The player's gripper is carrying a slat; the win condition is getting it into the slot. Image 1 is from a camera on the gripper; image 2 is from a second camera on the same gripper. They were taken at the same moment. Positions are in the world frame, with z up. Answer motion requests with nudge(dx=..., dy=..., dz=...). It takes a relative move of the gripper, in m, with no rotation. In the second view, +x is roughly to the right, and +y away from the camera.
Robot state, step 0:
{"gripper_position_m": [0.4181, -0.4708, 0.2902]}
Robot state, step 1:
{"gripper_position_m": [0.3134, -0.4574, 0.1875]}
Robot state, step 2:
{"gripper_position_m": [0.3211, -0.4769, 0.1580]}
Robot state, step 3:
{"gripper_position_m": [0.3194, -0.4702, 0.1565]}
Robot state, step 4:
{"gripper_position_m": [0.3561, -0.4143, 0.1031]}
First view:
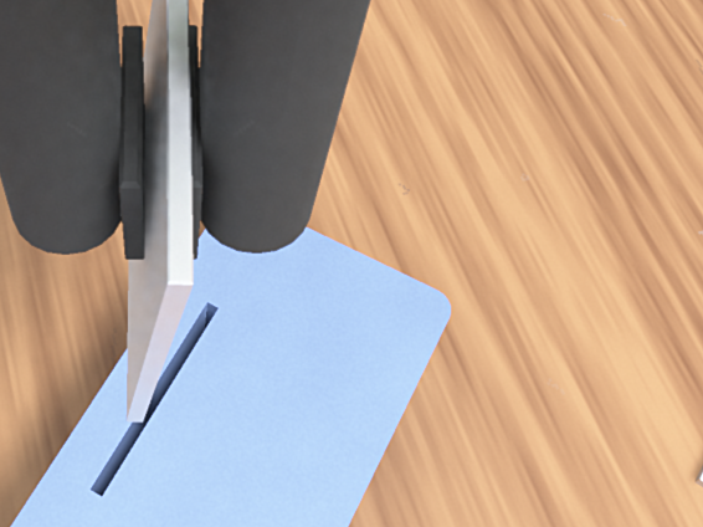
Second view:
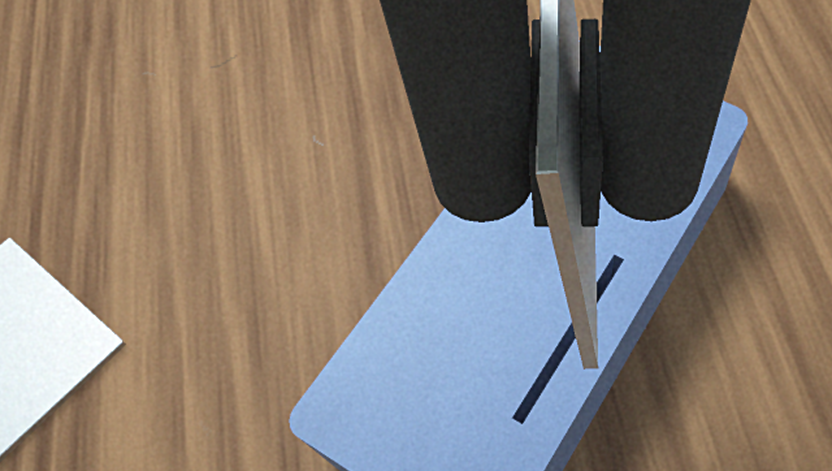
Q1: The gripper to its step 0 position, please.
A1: nudge(dx=0.0620, dy=-0.0565, dz=0.1871)
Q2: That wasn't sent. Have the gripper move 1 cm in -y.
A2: nudge(dx=0.0000, dy=-0.0100, dz=0.0000)
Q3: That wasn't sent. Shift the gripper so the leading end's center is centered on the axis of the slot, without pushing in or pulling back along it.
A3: nudge(dx=-0.0031, dy=0.0015, dz=0.0000)
